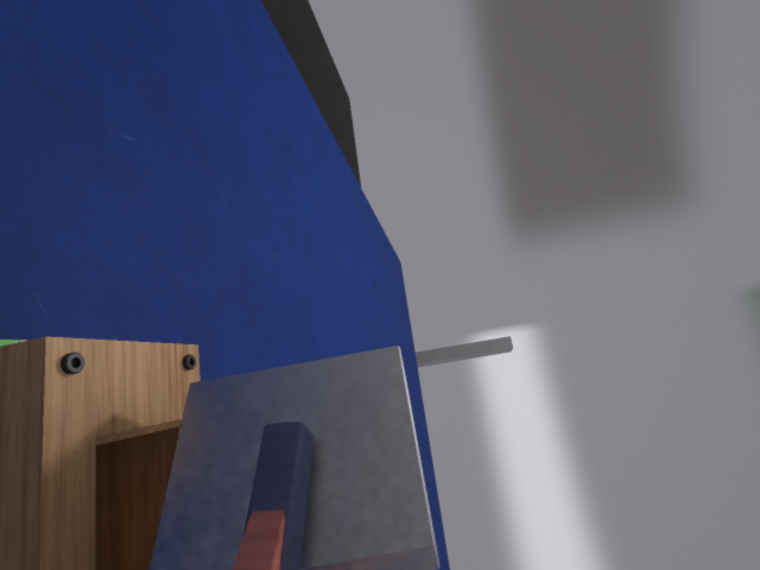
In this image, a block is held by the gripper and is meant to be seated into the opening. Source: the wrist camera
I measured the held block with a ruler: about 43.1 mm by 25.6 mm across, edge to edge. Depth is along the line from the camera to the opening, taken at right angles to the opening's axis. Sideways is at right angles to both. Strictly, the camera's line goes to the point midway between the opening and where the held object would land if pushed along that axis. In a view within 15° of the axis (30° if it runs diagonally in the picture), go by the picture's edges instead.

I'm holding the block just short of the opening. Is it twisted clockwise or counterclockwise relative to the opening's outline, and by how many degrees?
Clockwise, 30.0 degrees.
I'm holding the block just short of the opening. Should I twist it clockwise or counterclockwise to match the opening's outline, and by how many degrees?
Counterclockwise, 30.0 degrees.
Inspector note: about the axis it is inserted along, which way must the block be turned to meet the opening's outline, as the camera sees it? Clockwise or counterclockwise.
counterclockwise
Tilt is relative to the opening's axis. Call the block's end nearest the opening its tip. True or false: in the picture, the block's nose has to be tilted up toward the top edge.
True
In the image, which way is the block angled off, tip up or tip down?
Tip down
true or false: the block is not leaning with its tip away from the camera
true
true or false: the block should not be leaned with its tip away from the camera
false
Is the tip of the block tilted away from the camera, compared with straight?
No
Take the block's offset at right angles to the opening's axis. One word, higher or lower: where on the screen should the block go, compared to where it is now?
lower
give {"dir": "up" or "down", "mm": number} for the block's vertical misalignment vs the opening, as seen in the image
{"dir": "up", "mm": 7.8}
